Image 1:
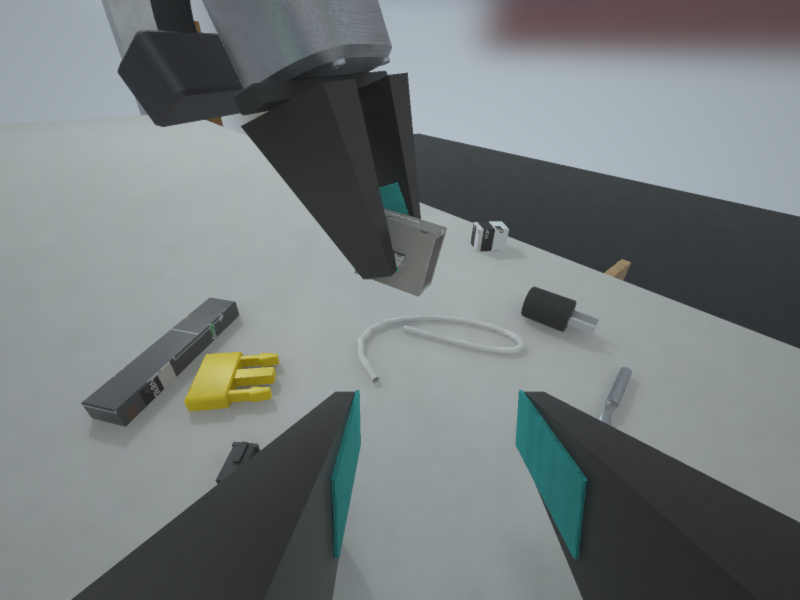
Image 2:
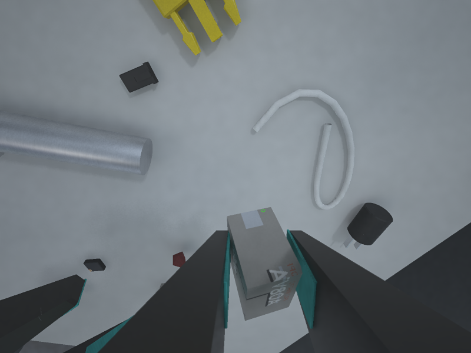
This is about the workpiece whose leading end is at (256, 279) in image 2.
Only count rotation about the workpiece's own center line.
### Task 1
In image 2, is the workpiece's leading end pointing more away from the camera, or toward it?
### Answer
Away
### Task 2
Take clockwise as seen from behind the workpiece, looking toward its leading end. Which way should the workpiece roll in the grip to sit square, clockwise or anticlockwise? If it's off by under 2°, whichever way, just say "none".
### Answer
Clockwise
